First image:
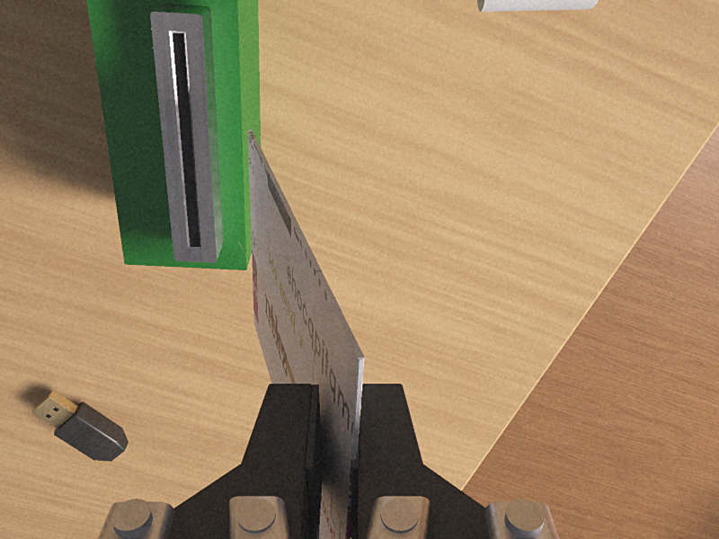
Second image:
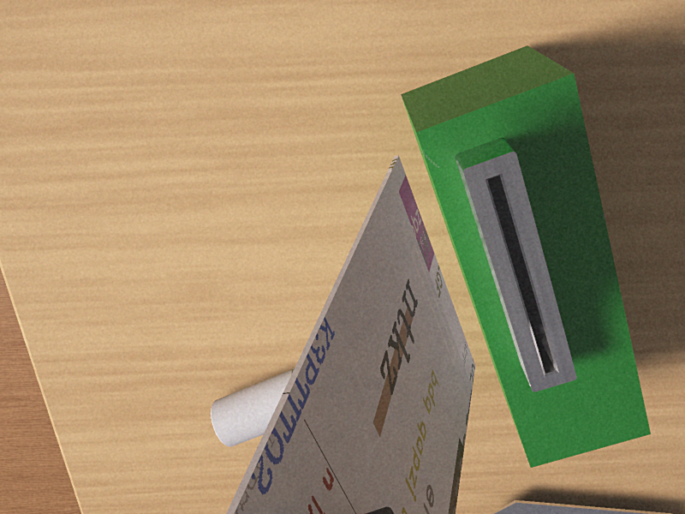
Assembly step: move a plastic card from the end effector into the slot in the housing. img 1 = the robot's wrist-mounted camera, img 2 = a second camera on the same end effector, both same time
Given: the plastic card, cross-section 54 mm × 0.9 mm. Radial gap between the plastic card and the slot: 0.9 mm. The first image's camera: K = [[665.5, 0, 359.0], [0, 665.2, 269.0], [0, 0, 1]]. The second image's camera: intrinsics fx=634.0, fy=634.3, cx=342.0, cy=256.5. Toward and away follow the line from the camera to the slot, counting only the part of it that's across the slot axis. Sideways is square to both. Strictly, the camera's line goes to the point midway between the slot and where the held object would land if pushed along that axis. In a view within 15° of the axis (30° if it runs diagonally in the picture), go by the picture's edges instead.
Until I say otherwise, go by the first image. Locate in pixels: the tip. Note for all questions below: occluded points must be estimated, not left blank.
(252, 234)

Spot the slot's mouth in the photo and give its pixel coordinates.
(186, 149)

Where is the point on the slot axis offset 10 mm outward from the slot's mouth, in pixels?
(177, 165)

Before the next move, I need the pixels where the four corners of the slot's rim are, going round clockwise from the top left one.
(171, 33), (183, 33), (199, 248), (189, 247)

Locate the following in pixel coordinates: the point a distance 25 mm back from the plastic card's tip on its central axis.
(271, 286)

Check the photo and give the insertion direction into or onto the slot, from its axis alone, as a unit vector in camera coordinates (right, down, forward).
[0.00, -0.51, 0.86]

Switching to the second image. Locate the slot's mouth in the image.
(525, 283)

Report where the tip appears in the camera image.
(438, 269)

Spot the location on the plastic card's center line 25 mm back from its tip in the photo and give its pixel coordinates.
(419, 346)

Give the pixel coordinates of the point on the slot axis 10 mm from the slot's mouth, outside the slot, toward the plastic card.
(537, 306)

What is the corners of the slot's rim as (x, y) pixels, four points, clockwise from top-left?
(487, 180), (500, 176), (556, 371), (545, 374)

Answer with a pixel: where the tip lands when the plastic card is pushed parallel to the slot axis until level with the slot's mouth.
(431, 247)

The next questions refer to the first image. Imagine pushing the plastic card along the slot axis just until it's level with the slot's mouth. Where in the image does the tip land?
(258, 215)

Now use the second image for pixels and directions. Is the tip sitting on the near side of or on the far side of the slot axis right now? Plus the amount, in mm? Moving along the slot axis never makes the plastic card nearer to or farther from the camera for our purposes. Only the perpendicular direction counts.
18.4 mm to the near side

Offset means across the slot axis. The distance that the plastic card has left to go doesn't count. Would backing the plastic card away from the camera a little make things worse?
No

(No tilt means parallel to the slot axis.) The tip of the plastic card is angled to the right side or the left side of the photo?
It is angled to the right side.

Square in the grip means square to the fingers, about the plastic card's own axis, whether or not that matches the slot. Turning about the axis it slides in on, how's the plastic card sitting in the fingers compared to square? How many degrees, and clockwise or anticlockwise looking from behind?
3.3 degrees clockwise

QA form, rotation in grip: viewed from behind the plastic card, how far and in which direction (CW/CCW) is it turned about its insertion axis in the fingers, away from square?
3.3° CW

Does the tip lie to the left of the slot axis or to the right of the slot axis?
left
